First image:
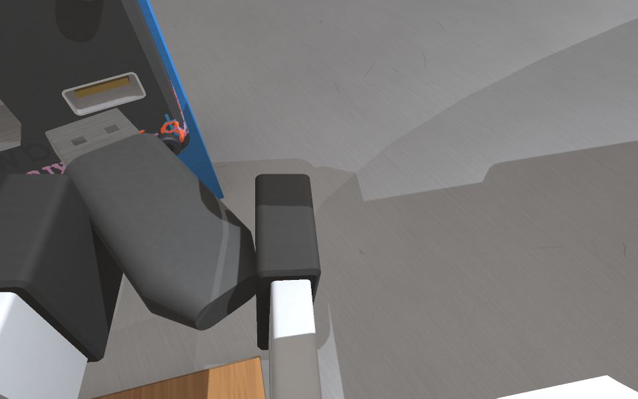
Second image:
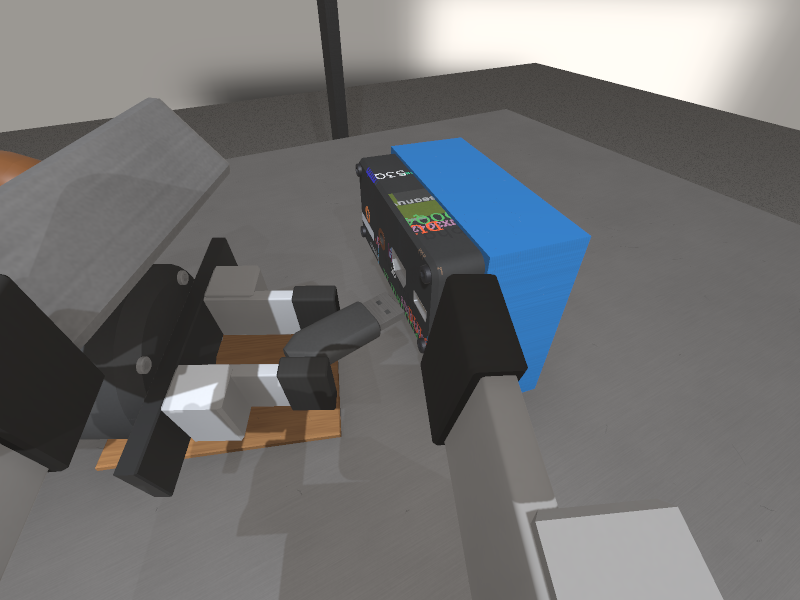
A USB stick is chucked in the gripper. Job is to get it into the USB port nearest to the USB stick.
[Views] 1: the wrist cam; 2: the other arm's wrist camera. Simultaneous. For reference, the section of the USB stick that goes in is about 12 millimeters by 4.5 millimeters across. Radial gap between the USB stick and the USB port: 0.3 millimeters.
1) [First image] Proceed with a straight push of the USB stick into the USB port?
Not yet. Tilt the USB stick's back end 18° to the left and 6° further from the camera, pivoting on its leading end. Twist it 10° anticlockwise, as seen from its back end. Shift the USB stick 3.7 mm to the right and 1.6 mm nearer to the camera. Then slide it straight in.
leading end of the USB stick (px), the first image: (86, 129)
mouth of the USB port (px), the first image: (105, 94)
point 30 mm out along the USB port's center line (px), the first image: (122, 209)
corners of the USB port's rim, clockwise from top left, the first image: (63, 92), (133, 73), (144, 95), (78, 114)
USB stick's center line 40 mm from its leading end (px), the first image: (212, 281)
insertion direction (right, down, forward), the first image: [-0.40, -0.72, 0.57]
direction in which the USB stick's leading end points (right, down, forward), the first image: [-0.68, -0.57, 0.46]
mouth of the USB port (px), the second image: (419, 306)
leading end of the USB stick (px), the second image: (394, 304)
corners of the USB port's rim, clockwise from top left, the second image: (414, 290), (426, 311), (425, 321), (413, 300)
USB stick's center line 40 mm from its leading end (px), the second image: (300, 355)
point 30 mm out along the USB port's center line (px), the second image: (342, 324)
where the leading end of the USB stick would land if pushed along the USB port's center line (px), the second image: (416, 299)
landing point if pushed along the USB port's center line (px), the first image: (84, 101)
